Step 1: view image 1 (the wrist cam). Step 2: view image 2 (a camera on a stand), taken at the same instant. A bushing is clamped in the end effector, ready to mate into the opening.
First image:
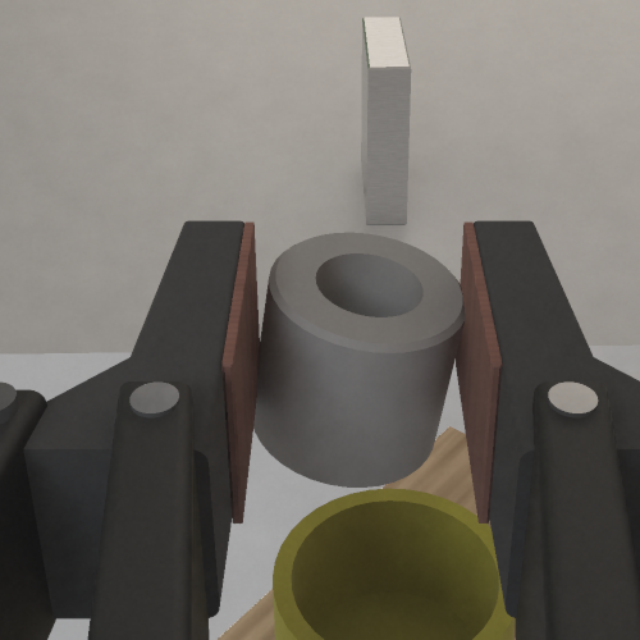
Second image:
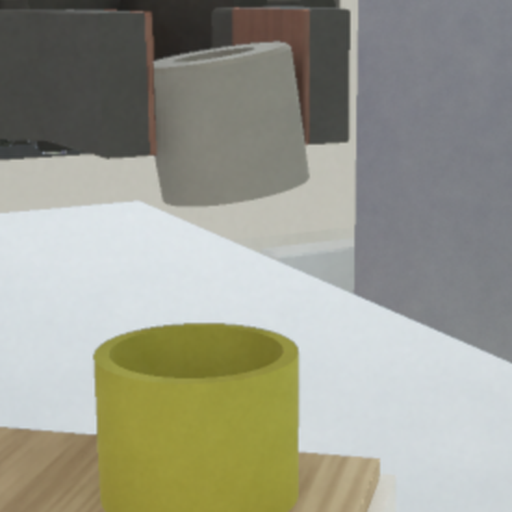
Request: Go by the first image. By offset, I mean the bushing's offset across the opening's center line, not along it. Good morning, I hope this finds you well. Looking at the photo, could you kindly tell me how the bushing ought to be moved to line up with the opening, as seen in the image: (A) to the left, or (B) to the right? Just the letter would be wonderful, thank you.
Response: B
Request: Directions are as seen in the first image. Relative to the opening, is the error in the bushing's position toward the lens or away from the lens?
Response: Away from the lens
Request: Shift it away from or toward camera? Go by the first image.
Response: Toward
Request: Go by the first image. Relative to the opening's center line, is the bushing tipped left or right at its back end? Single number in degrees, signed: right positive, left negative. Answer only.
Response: 8
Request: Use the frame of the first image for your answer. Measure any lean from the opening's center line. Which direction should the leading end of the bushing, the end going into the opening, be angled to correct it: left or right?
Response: right
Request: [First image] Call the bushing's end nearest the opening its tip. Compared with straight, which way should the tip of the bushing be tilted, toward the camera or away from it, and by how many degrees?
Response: Toward the camera, 2°
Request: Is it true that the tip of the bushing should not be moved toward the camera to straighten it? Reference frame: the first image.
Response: No
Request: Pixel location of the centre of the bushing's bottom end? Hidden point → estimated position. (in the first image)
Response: (343, 418)
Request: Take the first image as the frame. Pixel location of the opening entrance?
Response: (394, 575)
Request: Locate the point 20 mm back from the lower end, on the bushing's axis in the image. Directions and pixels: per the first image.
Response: (366, 297)
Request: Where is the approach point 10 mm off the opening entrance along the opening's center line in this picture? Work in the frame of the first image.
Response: (396, 524)
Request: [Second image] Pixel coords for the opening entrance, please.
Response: (196, 350)
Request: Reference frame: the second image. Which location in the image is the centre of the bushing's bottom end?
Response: (236, 187)
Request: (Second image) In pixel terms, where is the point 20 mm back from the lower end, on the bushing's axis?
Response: (216, 67)
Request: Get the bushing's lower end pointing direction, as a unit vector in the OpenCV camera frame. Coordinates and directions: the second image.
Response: [0.15, 0.94, 0.31]
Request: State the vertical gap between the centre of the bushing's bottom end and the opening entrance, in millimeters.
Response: 28.0 mm
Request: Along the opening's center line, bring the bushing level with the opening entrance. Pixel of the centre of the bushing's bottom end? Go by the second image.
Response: (238, 346)
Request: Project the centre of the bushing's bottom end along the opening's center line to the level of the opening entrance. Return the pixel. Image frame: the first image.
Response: (344, 569)
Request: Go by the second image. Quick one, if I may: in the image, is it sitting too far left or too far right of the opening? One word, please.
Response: right
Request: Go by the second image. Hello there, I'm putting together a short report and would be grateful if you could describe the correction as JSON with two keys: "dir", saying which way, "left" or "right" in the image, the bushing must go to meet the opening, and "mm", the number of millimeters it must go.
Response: {"dir": "left", "mm": 7.3}
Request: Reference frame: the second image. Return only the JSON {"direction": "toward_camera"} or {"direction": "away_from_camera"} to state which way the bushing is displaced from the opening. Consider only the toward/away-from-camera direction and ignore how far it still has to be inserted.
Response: {"direction": "away_from_camera"}
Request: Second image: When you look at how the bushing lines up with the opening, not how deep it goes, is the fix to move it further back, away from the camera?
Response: No
